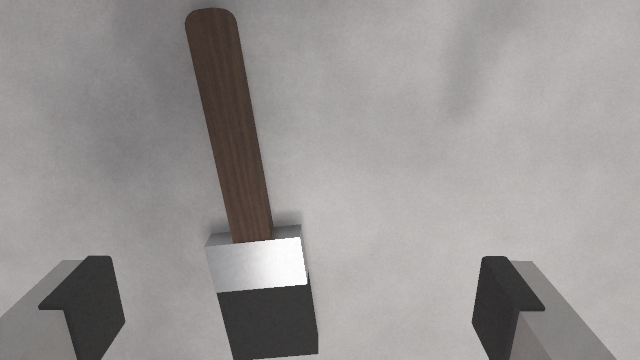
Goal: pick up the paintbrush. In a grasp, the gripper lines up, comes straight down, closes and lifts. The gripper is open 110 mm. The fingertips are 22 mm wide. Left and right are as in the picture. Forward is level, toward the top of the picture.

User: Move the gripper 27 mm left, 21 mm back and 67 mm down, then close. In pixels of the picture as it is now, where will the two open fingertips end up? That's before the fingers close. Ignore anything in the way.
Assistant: (135, 240) and (364, 240)

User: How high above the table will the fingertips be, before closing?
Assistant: 8 mm

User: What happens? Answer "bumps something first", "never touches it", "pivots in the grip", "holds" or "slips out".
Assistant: holds

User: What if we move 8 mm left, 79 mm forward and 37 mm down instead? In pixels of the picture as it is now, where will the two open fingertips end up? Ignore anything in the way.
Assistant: (103, 16) and (444, 14)

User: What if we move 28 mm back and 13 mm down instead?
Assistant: (148, 333) and (452, 334)

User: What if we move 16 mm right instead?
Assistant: (170, 290) and (527, 291)

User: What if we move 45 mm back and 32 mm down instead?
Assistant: (173, 331) and (434, 332)

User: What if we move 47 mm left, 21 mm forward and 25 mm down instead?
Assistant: (7, 196) and (323, 196)
